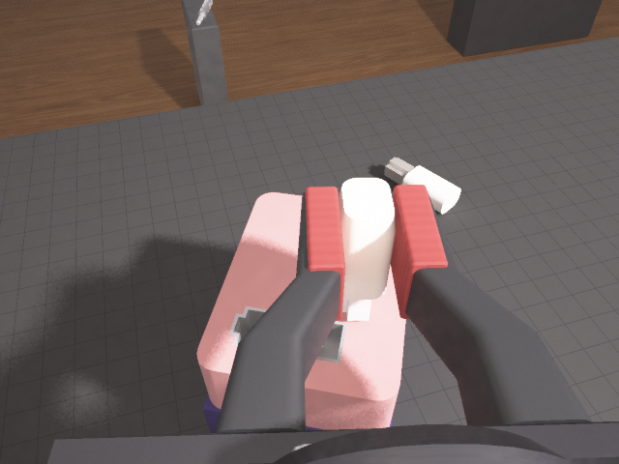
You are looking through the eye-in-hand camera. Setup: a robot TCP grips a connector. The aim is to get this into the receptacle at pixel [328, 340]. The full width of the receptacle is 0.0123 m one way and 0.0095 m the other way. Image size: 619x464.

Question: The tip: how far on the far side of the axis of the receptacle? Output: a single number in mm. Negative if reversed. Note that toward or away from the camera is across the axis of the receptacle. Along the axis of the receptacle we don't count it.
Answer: 12.2
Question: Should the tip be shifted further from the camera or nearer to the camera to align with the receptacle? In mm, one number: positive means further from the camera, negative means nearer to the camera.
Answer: -12.2
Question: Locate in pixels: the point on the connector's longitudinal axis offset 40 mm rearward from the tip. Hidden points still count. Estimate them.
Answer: (365, 215)
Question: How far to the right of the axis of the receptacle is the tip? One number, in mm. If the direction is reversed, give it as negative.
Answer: 7.9
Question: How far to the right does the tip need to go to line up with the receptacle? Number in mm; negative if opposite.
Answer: -7.9
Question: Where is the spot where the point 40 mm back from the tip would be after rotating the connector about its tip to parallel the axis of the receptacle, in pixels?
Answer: (365, 215)
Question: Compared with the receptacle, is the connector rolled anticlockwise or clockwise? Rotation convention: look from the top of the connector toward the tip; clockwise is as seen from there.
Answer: anticlockwise
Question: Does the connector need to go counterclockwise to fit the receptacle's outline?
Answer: No
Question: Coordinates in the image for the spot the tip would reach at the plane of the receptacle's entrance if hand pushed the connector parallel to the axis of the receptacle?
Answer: (355, 309)
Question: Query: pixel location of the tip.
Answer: (356, 305)
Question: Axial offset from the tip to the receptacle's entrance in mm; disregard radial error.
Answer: 2.0 mm
